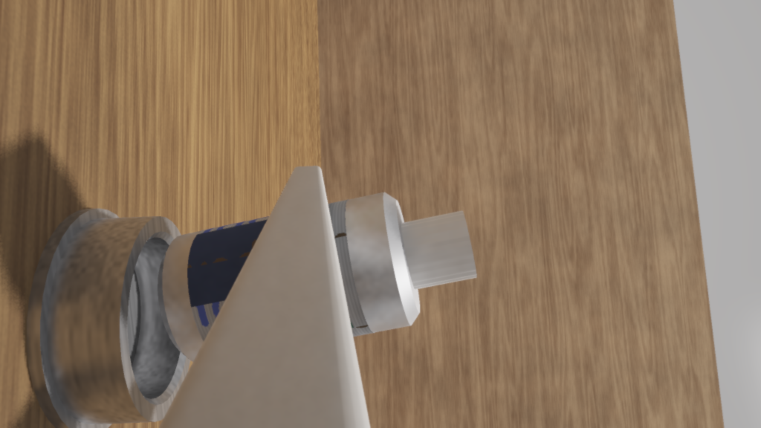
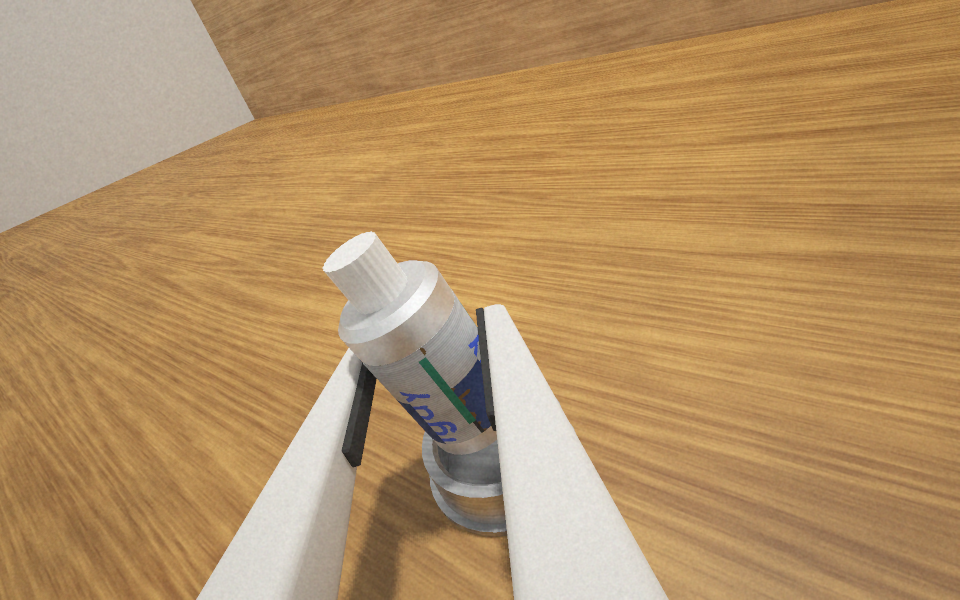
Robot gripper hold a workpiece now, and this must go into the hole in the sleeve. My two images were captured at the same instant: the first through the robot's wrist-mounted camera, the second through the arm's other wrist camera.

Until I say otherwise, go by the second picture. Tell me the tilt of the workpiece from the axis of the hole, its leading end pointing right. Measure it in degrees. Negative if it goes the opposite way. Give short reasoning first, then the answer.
Leading end at (478, 415)
50 mm back along its center line: (371, 278)
If it were straight, that would be at (412, 261)
The difference has a component of 46.0 px left
At about 4.7 px/mm, that's 46.0 / 4.7 = 9.8 mm
Its back end leans asin(9.8 / 50) = 11° that way, so its leading end points right
Final answer: 11

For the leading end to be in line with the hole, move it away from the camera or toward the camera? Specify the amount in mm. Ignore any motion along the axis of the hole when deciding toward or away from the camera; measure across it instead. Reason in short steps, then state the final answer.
The second picture: leading end at (478, 415), hole at (491, 429)
The first picture: leading end at (186, 300), hole at (163, 315)
Let g be the gap along the axis, d the offset away from the second picture's camera, and s the offset to the right in the second picture
s ≈ -1.6 mm
In the second picture it looks 4.8 mm out along the axis: 0.67 g + 0.74 d + 0.01 s = 4.8
In the first picture it looks 4.2 mm out along the axis: 0.94 g + 0.2 d + 0.27 s = 4.2
Solving: g = 4.4 mm, d = 2.5 mm
Final answer: toward, 2.5 mm
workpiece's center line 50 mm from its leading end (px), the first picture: (429, 251)
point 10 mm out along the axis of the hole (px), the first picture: (213, 313)
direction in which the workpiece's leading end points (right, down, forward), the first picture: [-0.97, 0.20, 0.10]
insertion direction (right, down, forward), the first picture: [-1.00, 0.04, -0.01]
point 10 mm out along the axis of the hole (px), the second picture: (481, 405)
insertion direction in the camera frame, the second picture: [0.28, 0.79, 0.54]
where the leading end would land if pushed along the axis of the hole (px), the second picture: (483, 425)
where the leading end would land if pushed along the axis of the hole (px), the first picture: (164, 301)

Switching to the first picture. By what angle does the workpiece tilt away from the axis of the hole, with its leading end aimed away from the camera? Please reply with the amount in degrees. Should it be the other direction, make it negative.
8

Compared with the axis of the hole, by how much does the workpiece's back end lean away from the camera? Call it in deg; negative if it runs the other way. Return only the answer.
-8
